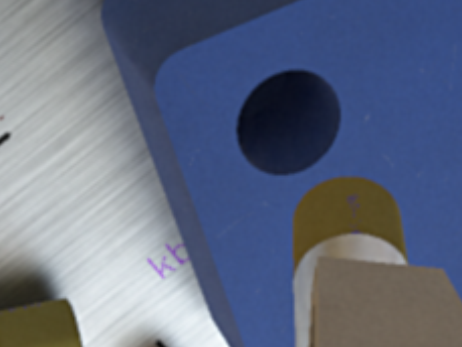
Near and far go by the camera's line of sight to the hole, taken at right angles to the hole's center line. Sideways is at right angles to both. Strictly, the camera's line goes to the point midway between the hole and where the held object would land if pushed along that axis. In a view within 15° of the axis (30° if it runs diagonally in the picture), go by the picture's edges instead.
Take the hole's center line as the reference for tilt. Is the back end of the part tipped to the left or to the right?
left
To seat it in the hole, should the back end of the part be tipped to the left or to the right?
right
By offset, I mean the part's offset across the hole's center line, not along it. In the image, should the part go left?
No
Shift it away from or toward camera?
Toward
